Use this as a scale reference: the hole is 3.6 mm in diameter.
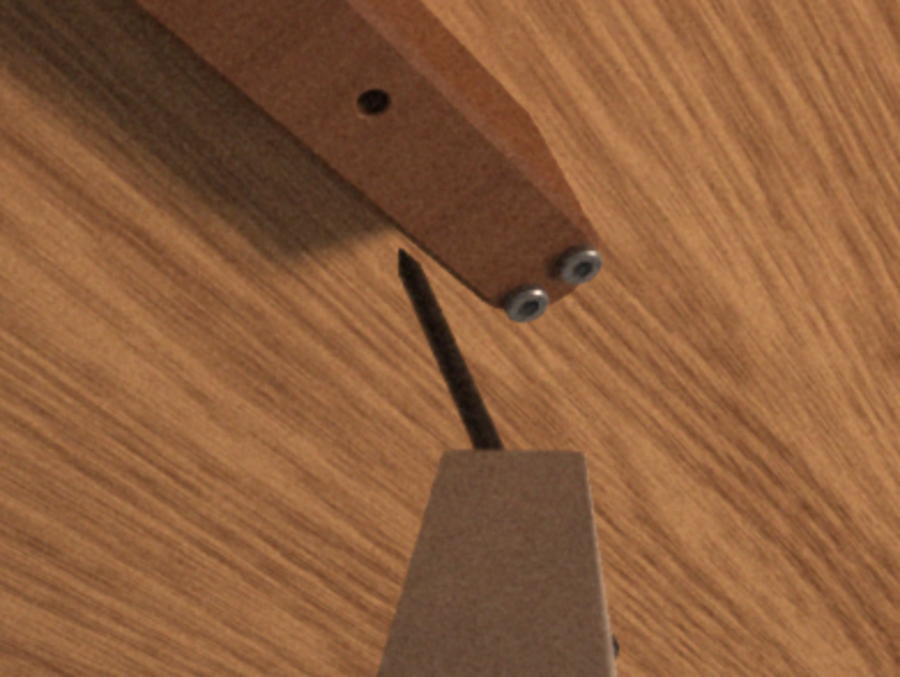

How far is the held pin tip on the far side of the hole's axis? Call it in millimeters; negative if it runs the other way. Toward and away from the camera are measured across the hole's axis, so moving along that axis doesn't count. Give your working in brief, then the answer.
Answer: Tip at (400, 248), hole at (372, 104)
Gap along the axis ≈ 19.8 mm
Pushed straight in, it lands at (353, 127)
Its miss has a component of 14.6 px further from the camera
Scale that way ≈ 7.11 px/mm
Offset = 14.6 / 7.11 = 2.1 mm
Final answer: 2.1
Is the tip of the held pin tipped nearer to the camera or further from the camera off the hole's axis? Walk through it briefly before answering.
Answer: If it were straight, the held pin would be seen about 45° from end-on
It's seen about 40° from end-on
Its rear end leans 45 - 40 = 5° nearer to the camera, so its tip points further from the camera
Final answer: Further
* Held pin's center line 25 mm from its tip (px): (478, 424)
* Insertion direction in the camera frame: [-0.28, -0.60, 0.75]
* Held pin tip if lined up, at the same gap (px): (422, 223)
